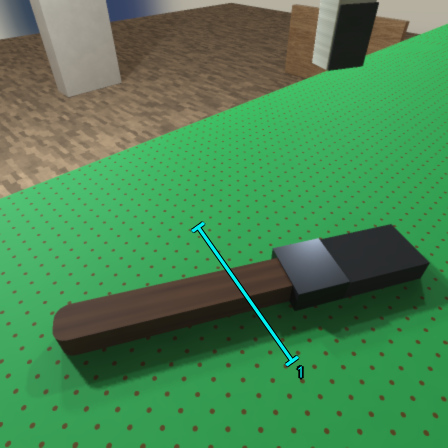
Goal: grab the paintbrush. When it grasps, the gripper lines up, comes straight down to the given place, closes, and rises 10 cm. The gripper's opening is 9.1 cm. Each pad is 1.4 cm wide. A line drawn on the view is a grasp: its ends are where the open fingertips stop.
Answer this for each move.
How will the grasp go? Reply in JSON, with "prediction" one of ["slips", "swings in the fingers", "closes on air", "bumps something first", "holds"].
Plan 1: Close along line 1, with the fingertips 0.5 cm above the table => {"prediction": "holds"}
